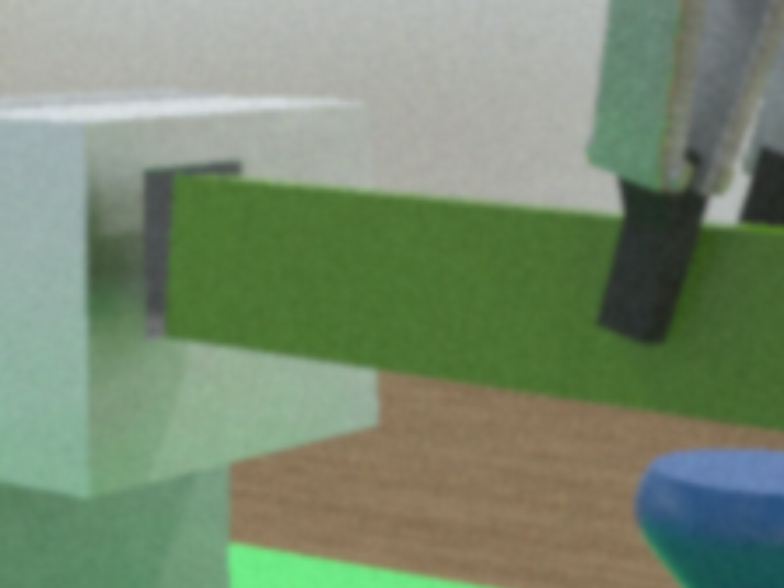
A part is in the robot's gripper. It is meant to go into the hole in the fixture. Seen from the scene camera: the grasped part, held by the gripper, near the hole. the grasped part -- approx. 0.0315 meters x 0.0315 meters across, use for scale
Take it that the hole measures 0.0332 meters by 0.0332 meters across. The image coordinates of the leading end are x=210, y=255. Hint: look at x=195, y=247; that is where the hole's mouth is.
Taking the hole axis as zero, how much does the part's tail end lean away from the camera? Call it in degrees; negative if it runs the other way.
5.3
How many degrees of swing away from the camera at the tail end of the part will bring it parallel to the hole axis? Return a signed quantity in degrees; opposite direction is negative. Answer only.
-5.3
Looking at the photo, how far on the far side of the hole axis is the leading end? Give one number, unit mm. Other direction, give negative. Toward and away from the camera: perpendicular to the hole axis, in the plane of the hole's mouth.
-11
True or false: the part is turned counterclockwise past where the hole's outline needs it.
False
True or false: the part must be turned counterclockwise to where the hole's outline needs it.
True
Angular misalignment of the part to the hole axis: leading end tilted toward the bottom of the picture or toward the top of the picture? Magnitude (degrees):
1.5° up
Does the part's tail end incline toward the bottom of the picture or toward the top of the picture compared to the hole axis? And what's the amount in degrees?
1.5° down
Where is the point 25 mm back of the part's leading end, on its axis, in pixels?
x=324, y=269
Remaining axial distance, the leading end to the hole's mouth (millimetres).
12 mm
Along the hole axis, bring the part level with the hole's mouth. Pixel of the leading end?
x=163, y=250
